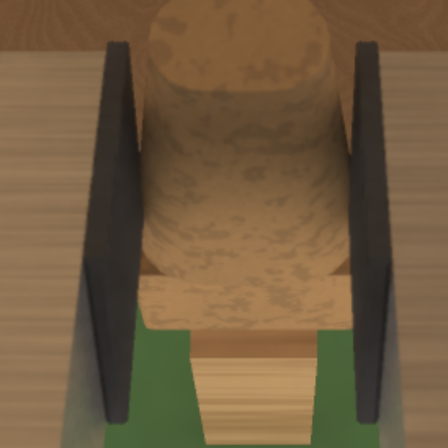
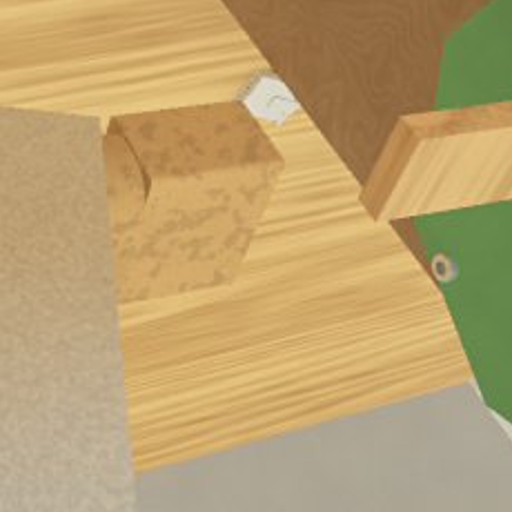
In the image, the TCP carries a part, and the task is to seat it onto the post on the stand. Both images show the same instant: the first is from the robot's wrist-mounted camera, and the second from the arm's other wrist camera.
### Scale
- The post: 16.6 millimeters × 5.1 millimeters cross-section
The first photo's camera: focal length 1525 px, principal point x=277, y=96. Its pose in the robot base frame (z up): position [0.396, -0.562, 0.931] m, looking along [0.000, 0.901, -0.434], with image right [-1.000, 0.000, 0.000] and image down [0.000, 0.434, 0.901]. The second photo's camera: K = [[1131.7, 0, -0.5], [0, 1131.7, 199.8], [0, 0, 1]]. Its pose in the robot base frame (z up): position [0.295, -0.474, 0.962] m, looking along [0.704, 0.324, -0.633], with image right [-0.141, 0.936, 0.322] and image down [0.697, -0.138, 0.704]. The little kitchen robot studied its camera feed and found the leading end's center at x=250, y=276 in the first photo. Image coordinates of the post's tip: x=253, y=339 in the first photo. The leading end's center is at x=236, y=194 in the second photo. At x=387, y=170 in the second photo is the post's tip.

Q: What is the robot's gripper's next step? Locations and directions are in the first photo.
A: It's lined up and straight, so push it straight on.

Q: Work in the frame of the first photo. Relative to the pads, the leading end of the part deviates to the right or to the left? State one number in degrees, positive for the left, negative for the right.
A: 0
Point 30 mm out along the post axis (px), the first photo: x=250, y=262
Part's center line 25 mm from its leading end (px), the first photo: x=246, y=196
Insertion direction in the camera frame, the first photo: [0.00, 0.43, 0.90]
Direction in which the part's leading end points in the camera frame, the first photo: [0.00, 0.43, 0.90]
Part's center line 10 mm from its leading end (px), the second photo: x=172, y=204
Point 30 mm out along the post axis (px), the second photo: x=205, y=199
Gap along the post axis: 25.1 mm
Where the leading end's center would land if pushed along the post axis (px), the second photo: x=387, y=170
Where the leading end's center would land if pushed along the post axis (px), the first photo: x=253, y=339
